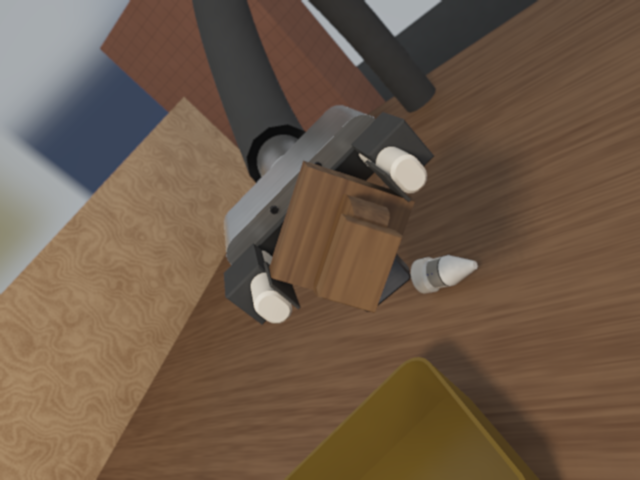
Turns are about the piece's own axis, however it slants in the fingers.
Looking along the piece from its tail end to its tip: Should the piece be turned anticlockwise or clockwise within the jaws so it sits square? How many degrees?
27 deg anticlockwise
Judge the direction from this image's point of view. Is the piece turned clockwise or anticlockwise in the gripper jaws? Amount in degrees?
27 deg anticlockwise
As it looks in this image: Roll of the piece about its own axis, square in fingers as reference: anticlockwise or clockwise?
anticlockwise
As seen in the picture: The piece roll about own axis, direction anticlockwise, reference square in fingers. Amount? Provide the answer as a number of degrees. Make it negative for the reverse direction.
27
